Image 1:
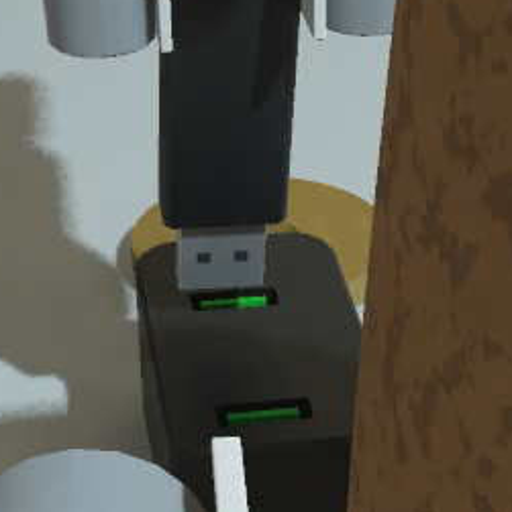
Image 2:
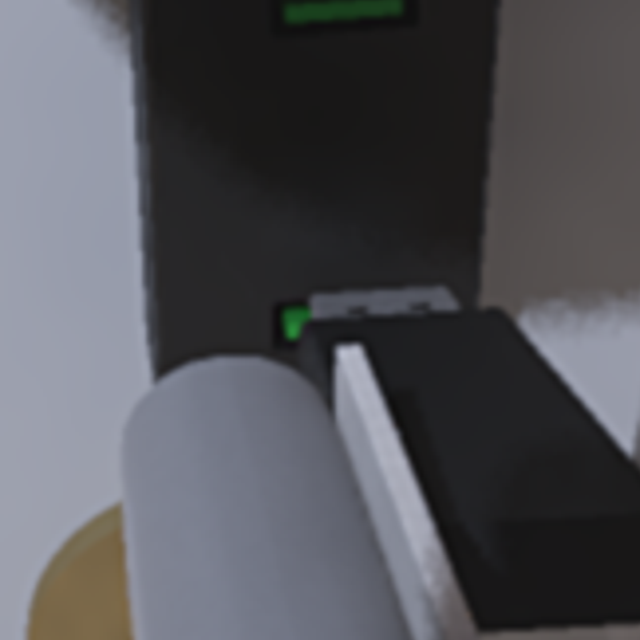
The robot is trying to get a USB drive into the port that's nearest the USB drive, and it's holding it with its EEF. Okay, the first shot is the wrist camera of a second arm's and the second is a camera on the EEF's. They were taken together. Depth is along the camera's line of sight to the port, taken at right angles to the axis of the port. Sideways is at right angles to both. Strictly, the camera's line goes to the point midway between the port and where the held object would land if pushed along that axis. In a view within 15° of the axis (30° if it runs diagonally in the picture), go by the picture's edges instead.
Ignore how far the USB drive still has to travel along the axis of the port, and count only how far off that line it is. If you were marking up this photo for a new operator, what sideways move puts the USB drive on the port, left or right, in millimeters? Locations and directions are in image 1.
Right, 2.0 mm

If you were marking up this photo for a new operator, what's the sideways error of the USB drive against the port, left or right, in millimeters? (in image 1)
Left, 2.0 mm

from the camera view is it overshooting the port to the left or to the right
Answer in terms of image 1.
to the left

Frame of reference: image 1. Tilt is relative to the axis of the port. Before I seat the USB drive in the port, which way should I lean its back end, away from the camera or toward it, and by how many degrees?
Away from the camera, by 9 degrees.

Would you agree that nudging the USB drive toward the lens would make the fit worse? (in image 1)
Yes

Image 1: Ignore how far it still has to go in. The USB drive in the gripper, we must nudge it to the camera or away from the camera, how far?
Away from the camera, 3.5 mm.

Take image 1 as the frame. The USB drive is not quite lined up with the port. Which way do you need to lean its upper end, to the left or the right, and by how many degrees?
To the left, 3°
